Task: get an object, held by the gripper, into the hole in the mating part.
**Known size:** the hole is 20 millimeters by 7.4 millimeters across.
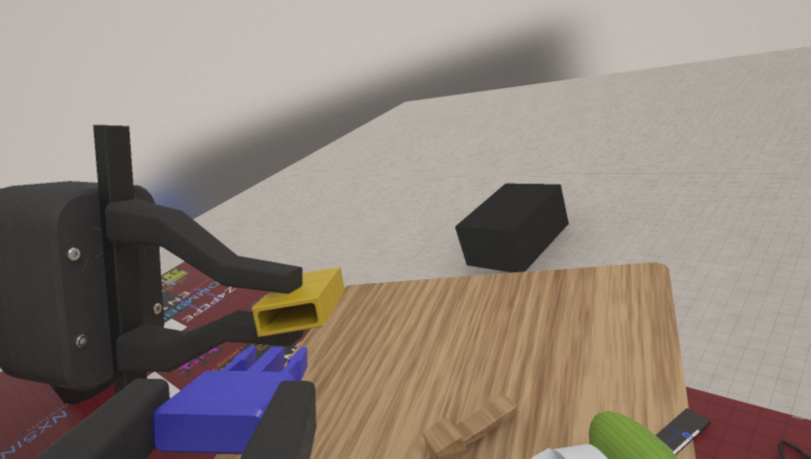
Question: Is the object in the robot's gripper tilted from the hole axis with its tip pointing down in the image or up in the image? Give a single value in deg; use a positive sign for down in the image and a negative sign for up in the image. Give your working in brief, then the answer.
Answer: Tip at (278, 357)
30 mm back along its center line: (242, 395)
If it were straight, that would be at (244, 405)
The difference has a component of 9.7 px up in the image
At about 4.09 px/mm, that's 9.7 / 4.09 = 2.4 mm
Its tail end leans asin(2.4 / 30) = 5° that way, so its tip points down in the image
So: 5
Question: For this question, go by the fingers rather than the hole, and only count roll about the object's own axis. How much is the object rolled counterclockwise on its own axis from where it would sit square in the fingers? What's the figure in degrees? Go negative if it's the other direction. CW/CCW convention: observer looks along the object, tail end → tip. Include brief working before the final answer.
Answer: Across its tip, its midline runs from (249, 356) to (307, 357)
Square in the fingers, that would run from (249, 356) to (307, 357)
So it's rolled about 0°
So: 0
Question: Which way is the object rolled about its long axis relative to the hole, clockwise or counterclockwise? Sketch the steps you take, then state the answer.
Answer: Across its tip, its midline runs from (249, 356) to (307, 357)
Matched to the hole, that would run from (250, 361) to (307, 352)
So it's rolled about 10° clockwise
So: clockwise
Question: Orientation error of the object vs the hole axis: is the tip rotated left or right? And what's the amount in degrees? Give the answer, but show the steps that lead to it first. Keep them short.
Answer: Tip at (278, 357)
30 mm back along its center line: (242, 395)
If it were straight, that would be at (244, 405)
The difference has a component of 1.2 px left
At about 4.28 px/mm, that's 1.2 / 4.28 = 0.3 mm
Its tail end leans asin(0.3 / 30) = 1° that way, so its tip points right
So: right, 1 degree
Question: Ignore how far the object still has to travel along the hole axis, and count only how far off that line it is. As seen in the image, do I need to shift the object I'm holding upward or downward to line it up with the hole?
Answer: upward
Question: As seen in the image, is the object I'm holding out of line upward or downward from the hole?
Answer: downward
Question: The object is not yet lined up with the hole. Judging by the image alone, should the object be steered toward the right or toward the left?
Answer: Toward the left
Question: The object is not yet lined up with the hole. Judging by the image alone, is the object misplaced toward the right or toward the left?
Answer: Toward the right
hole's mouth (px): (287, 317)
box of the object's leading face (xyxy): [249, 345, 307, 368]
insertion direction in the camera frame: [0.02, -0.13, 0.99]
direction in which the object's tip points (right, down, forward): [0.03, -0.05, 1.00]
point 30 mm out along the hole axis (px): (261, 349)
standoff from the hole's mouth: 24.7 mm
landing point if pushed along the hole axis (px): (298, 329)
